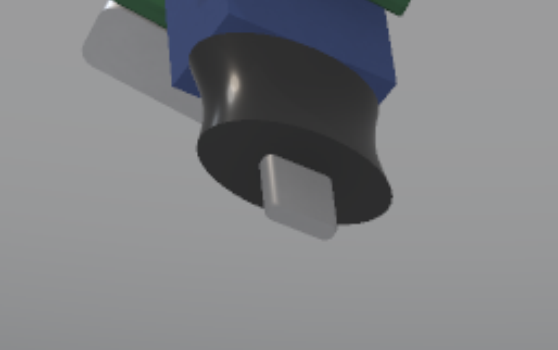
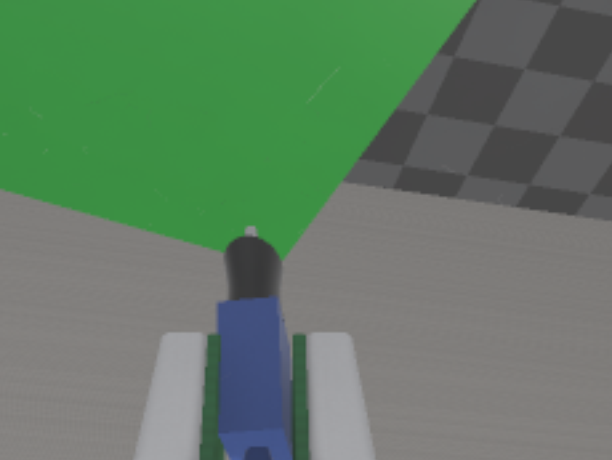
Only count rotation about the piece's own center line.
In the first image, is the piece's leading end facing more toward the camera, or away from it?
Toward
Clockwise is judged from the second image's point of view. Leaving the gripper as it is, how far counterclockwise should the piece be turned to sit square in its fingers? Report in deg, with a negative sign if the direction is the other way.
-7
